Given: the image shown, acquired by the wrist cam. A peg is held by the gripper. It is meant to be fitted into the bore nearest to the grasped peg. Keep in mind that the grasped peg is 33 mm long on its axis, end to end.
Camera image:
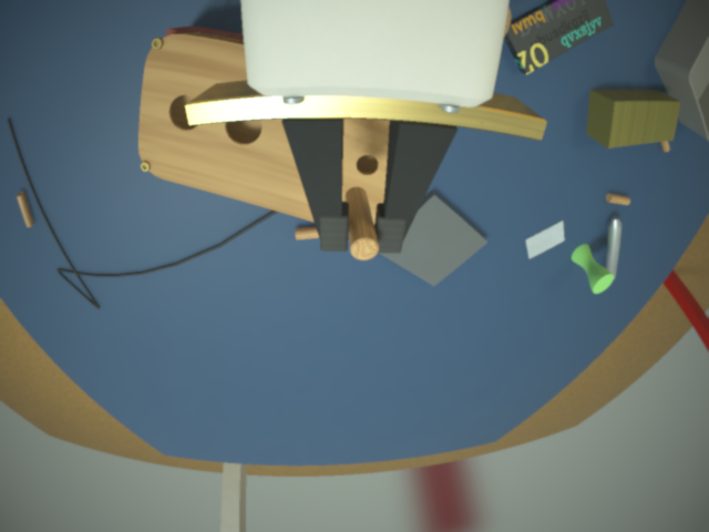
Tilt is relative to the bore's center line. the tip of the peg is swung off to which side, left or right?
left

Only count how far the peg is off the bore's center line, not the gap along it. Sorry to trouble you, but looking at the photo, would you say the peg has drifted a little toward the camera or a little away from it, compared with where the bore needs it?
away

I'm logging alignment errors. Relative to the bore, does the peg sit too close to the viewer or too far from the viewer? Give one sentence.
It sits too far from the viewer.

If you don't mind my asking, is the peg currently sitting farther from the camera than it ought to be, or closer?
farther

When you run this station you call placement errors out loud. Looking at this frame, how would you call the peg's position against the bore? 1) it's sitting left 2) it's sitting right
1

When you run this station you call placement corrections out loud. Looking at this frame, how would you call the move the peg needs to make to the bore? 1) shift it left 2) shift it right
2

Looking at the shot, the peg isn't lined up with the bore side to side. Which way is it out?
Left
